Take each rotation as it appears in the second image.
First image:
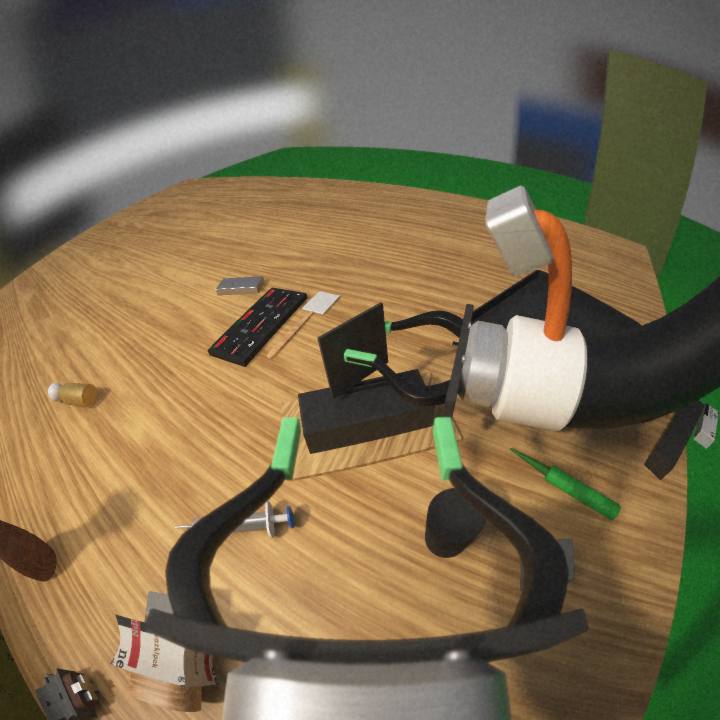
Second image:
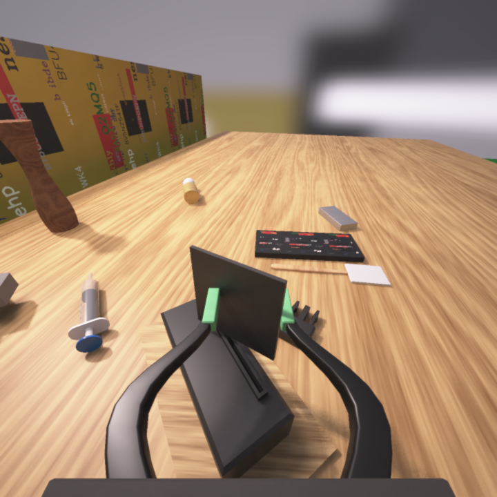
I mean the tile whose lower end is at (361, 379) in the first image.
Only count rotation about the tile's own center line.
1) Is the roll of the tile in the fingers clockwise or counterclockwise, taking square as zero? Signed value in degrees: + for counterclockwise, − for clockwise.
-31
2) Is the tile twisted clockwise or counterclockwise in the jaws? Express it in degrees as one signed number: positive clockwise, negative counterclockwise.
31
